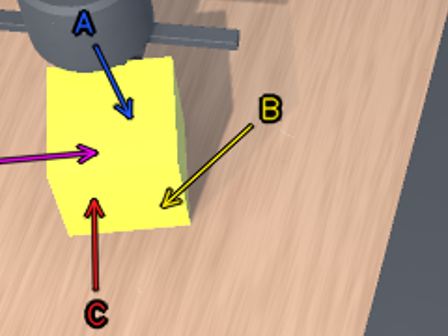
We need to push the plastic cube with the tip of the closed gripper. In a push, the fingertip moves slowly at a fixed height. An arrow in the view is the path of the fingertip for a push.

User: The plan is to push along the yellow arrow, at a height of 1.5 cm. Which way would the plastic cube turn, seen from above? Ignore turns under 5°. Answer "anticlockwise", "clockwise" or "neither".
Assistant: clockwise
